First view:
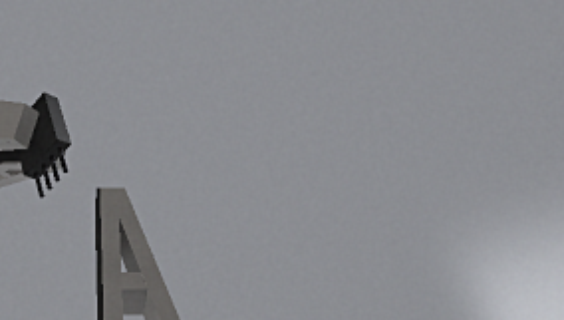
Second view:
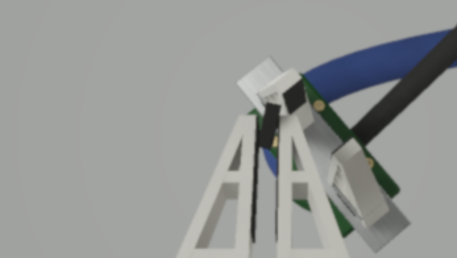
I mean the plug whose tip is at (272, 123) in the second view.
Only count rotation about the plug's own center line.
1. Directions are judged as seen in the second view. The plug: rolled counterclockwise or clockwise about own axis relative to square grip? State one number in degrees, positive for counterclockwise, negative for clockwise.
-12
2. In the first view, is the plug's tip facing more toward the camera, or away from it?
toward
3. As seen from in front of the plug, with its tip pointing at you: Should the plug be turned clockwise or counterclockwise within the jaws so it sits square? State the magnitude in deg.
clockwise, 12 degrees
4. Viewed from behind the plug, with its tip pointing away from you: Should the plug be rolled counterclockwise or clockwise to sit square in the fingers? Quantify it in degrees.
counterclockwise, 12 degrees
